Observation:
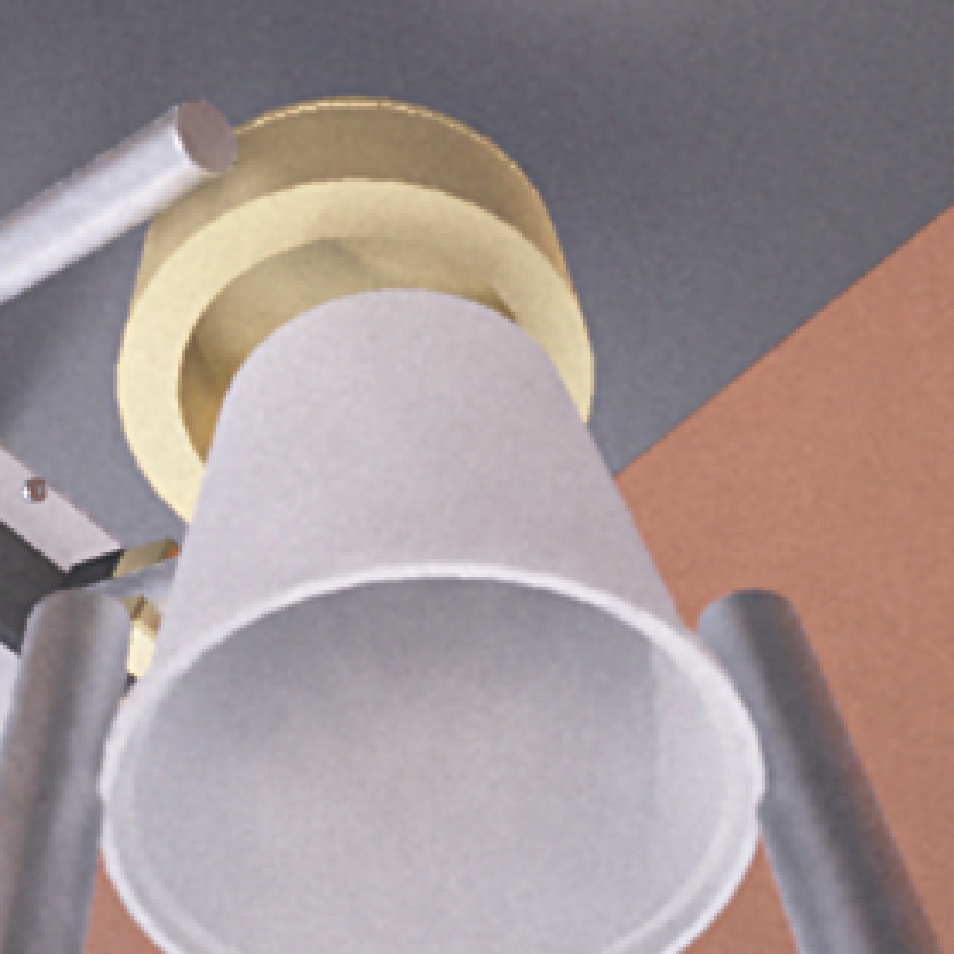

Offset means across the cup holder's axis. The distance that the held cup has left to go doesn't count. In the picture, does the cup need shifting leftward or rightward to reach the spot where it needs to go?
It needs shifting leftward.

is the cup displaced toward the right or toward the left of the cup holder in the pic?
toward the right
